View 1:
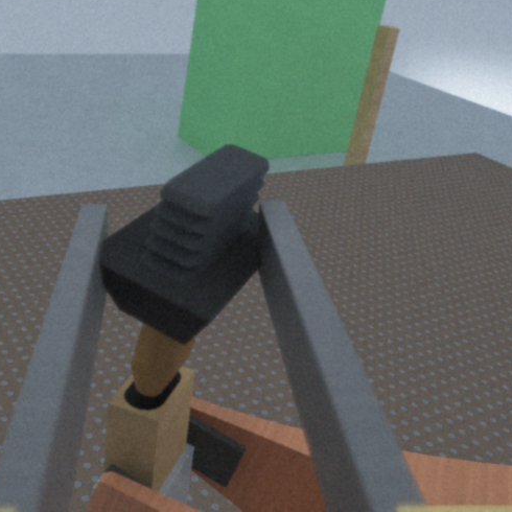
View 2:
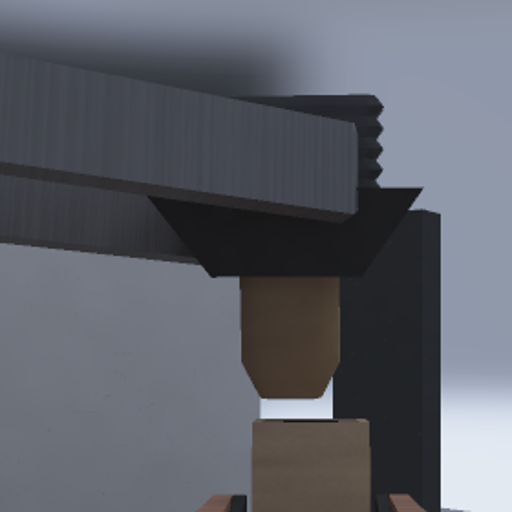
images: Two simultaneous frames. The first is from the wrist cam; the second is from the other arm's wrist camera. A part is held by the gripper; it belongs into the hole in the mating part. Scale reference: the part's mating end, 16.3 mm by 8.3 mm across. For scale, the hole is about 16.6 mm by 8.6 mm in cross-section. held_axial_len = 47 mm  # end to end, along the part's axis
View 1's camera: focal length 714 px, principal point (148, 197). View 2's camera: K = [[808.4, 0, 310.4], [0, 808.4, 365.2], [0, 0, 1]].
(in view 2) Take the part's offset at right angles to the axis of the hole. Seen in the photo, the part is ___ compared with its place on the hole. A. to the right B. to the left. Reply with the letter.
B
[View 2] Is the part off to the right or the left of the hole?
It's off to the left.
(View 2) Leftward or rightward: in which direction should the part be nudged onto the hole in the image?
Rightward
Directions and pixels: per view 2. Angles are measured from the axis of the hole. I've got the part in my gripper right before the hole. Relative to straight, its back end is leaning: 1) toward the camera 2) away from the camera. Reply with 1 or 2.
1
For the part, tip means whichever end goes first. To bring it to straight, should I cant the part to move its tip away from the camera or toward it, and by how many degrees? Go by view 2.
Tip toward the camera, 11°
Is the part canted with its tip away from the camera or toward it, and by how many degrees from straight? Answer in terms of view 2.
Tip away from the camera, 11°
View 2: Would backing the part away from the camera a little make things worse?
No
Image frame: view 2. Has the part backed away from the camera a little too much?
No
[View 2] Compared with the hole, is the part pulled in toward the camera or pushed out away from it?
Pulled in
